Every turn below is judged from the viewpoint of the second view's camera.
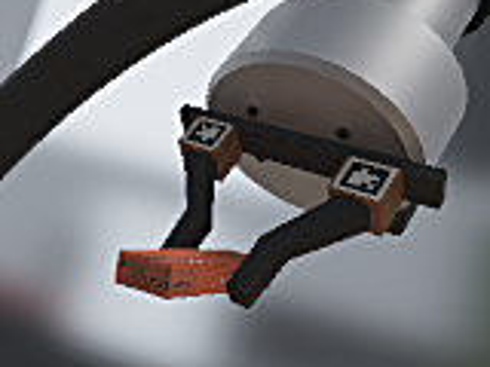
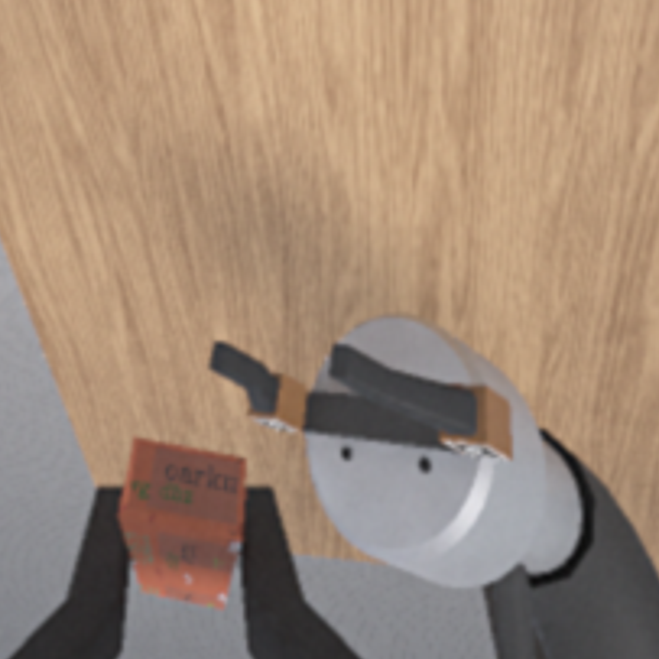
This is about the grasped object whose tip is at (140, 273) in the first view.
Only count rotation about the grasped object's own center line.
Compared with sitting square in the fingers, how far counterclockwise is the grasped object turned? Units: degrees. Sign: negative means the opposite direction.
-9.0
